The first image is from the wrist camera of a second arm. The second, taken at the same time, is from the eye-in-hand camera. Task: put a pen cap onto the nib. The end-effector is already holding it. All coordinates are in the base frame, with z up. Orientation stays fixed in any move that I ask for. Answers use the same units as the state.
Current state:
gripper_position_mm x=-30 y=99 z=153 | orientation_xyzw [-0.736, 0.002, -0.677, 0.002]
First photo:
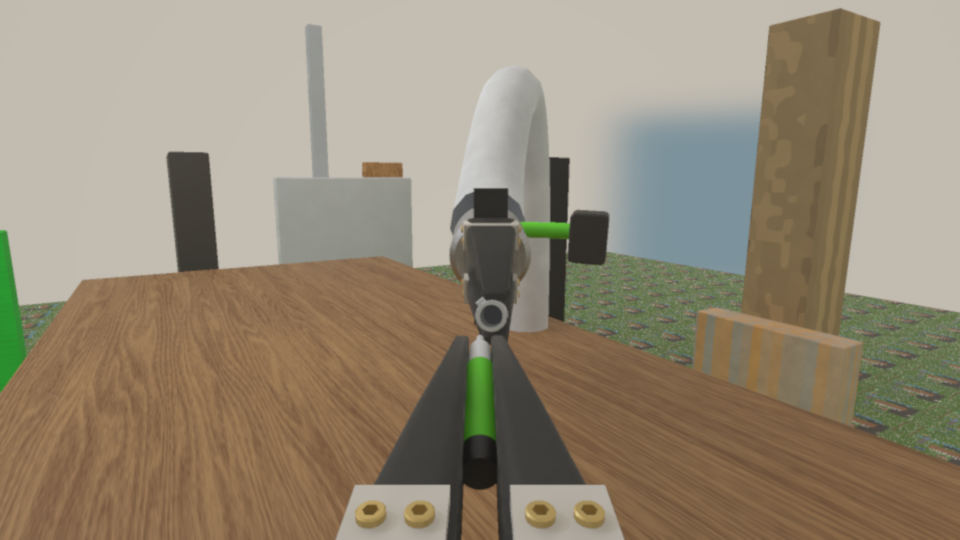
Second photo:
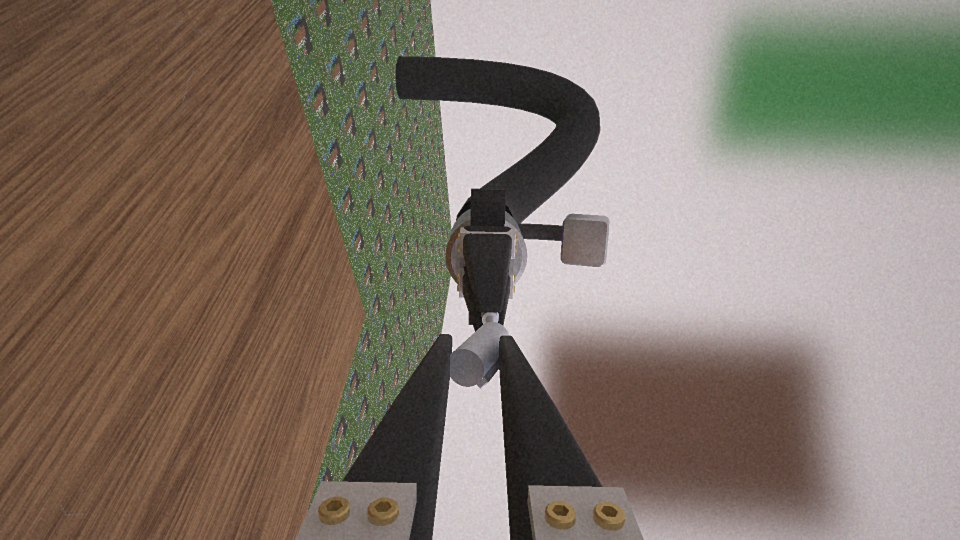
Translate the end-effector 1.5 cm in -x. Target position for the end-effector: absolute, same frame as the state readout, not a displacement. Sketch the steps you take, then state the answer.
Now at x=-30 y=99 z=153
Move by x=-15 y=0 z=0
x: -30 - 15 = -45
y: 99 + 0 = 99
z: 153 + 0 = 153
Final answer: x=-45 y=99 z=153
